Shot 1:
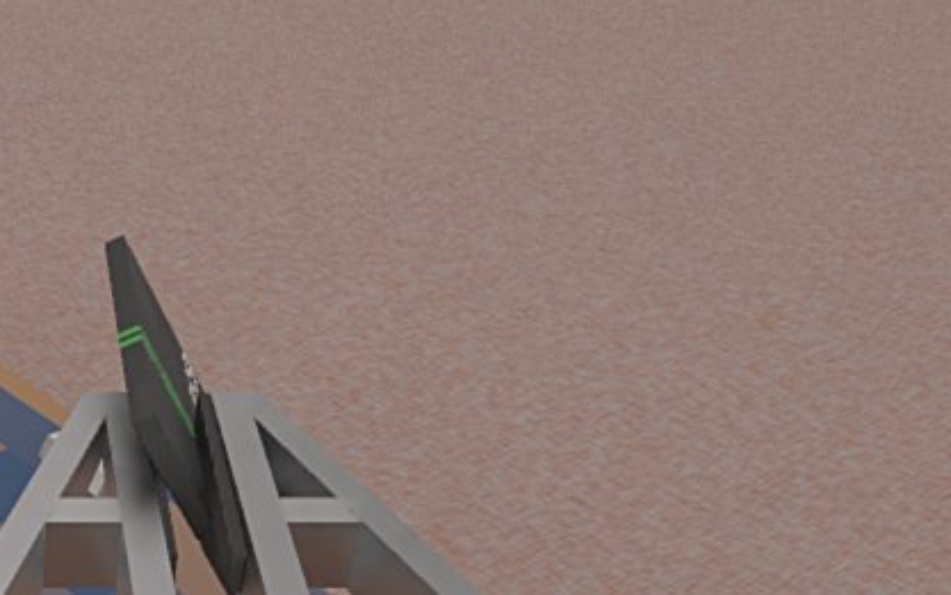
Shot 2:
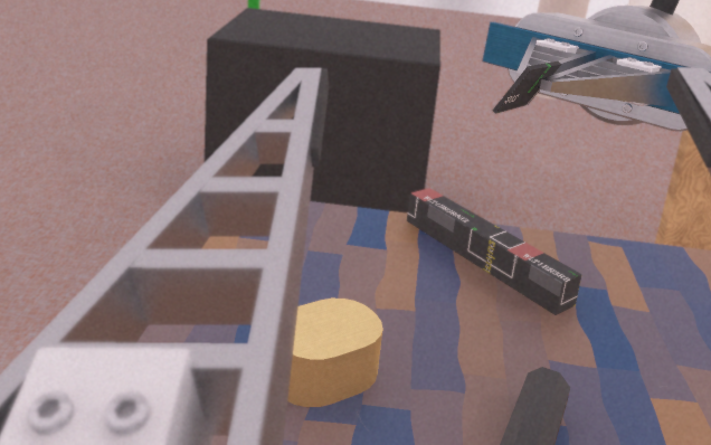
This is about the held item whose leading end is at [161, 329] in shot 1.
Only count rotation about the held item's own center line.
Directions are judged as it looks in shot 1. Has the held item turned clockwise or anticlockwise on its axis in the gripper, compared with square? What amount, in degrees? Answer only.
28 degrees anticlockwise

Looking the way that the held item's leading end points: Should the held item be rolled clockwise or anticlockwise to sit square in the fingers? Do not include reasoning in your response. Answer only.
clockwise
